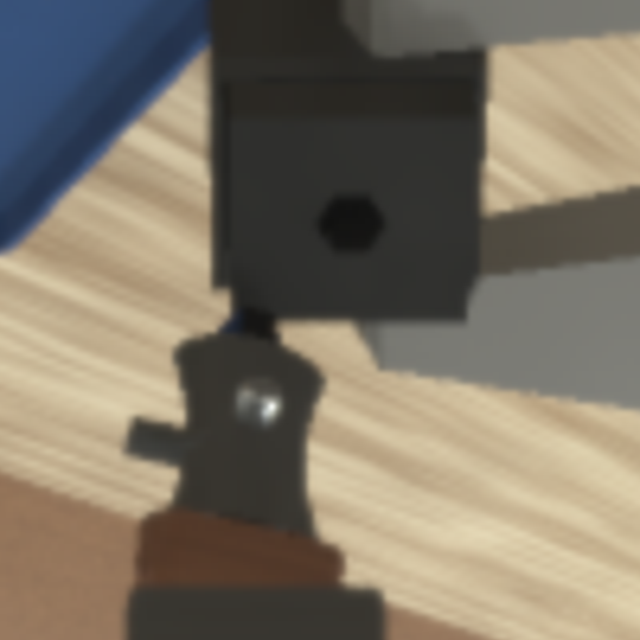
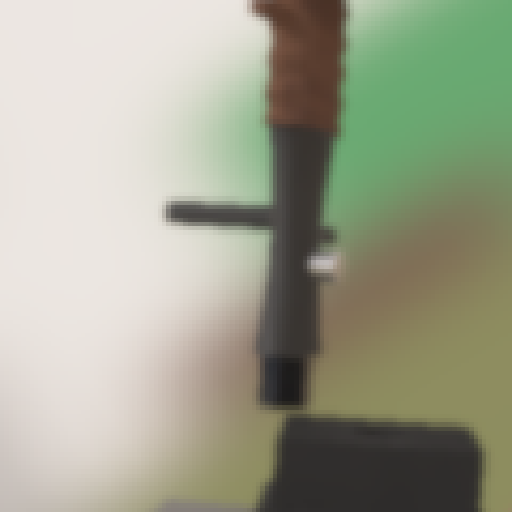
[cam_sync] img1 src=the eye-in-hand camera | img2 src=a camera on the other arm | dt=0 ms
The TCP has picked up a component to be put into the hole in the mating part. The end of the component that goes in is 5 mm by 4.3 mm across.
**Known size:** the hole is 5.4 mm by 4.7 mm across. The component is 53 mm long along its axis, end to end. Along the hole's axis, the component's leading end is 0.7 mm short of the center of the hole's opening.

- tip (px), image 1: (250, 331)
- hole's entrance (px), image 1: (350, 224)
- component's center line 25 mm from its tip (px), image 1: (242, 540)
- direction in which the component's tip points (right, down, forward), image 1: [0.02, -0.60, 0.80]
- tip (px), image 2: (283, 407)
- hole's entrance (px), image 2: (379, 432)
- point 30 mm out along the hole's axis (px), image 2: (405, 95)
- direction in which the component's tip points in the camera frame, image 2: [-0.07, 0.99, -0.14]
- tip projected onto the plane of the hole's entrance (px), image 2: (283, 414)
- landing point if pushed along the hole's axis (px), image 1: (250, 326)
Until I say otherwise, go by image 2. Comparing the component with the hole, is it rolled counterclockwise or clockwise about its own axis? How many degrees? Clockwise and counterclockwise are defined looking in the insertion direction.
clockwise, 16°
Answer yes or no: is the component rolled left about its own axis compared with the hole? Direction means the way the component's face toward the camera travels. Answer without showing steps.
yes
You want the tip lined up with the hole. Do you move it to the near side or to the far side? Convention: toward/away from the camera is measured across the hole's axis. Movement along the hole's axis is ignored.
near side
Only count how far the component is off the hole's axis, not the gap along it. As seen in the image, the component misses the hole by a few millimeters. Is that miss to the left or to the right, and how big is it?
To the left, 8.8 mm
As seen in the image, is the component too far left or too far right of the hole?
Too far left
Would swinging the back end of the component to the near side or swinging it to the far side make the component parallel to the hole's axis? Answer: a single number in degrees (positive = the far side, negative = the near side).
-1
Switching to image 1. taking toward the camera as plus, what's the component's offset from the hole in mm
-8.6 mm
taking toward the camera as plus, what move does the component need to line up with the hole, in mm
+8.6 mm
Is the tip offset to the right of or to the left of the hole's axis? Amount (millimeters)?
left, 7.7 mm
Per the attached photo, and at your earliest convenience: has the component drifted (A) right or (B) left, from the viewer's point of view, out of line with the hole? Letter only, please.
B
